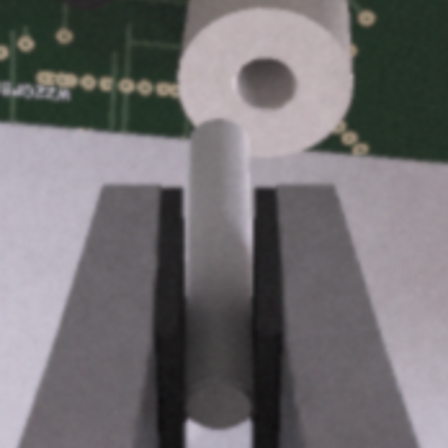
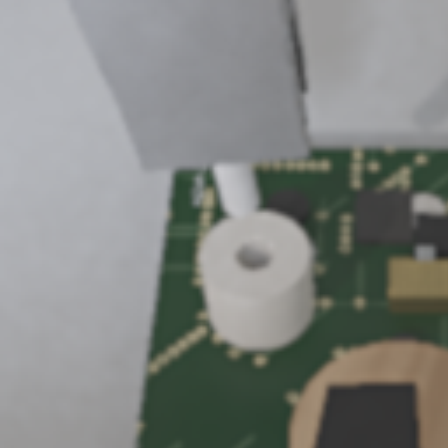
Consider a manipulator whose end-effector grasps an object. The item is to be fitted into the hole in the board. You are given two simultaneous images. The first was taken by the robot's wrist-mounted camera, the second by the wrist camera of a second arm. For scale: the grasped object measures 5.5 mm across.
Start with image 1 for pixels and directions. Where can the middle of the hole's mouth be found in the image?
(265, 84)
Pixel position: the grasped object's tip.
(218, 139)
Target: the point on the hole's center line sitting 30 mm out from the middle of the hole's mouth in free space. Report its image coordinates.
(256, 286)
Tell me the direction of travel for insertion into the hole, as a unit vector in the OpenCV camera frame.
[0.05, -0.47, 0.88]
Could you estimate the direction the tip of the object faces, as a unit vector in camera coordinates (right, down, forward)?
[0.00, -0.52, 0.86]
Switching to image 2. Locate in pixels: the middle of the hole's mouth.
(254, 254)
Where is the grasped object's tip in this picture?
(241, 203)
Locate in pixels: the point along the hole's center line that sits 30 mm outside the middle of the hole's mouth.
(238, 128)
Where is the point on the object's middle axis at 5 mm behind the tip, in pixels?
(237, 184)
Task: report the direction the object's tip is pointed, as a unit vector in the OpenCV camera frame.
[0.04, 0.59, 0.81]
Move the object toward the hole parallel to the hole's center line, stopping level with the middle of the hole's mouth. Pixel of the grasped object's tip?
(245, 233)
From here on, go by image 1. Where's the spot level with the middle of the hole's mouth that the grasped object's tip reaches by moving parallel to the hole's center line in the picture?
(222, 95)
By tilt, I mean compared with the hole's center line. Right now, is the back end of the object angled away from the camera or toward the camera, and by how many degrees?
Away from the camera, 3 degrees
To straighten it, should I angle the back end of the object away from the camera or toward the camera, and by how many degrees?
Toward the camera, 3 degrees
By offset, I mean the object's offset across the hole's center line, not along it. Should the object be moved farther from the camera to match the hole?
No
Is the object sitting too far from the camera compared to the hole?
Yes
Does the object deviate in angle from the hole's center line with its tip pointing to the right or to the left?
left
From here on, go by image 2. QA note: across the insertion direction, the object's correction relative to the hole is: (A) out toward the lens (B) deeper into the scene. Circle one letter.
A
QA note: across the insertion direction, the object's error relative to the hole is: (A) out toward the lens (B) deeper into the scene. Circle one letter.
B
